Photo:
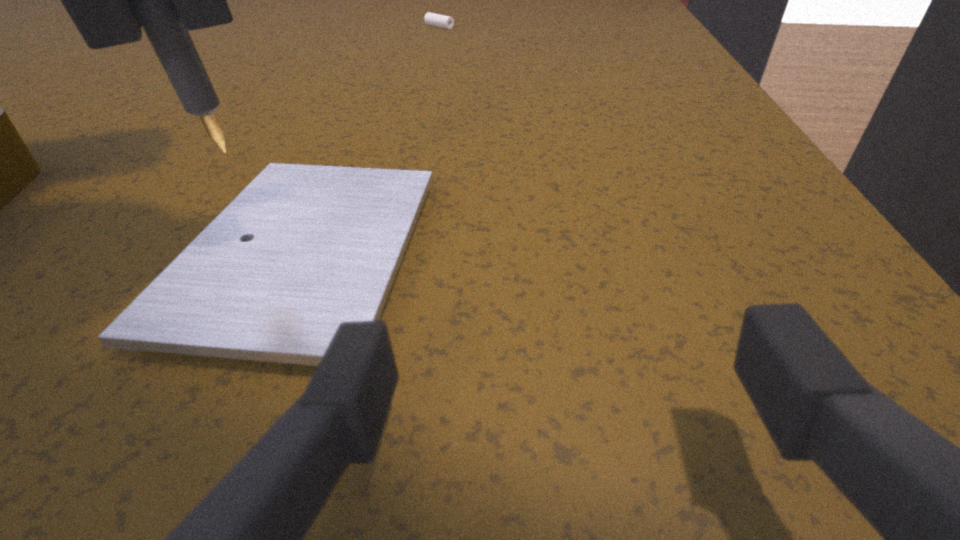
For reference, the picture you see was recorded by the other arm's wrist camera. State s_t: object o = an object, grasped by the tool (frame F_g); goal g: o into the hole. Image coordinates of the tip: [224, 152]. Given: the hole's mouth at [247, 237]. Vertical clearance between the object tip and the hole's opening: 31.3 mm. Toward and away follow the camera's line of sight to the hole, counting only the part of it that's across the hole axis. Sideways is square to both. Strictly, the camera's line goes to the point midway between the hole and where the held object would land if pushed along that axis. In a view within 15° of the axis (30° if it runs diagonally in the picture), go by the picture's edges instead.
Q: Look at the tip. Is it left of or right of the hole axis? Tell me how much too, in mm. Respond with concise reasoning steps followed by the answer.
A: Tip at [224, 152], hole at [247, 237]
Gap along the axis ≈ 31.3 mm
Pushed straight in, it lands at [254, 238]
Its miss has a component of 7.0 px right
Scale that way ≈ 3.21 px/mm
Offset = 7.0 / 3.21 = 2.2 mm
Final answer: right, 2.2 mm
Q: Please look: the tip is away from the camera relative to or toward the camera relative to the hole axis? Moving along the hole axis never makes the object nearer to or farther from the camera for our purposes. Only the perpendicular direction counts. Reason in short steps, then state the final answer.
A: Tip at [224, 152], hole at [247, 237]
Gap along the axis ≈ 31.3 mm
Pushed straight in, it lands at [254, 238]
Its miss has a component of 2.9 px toward the camera
Scale that way ≈ 1.55 px/mm
Offset = 2.9 / 1.55 = 1.9 mm
Final answer: toward
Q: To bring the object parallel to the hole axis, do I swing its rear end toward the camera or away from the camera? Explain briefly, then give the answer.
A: If it were straight, the object would be seen about 68° from end-on
It's seen about 62° from end-on
Its rear end leans 68 - 62 = 6° toward the camera, so its tip points away from the camera
Final answer: away
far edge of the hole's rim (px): [245, 234]
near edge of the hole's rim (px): [248, 241]
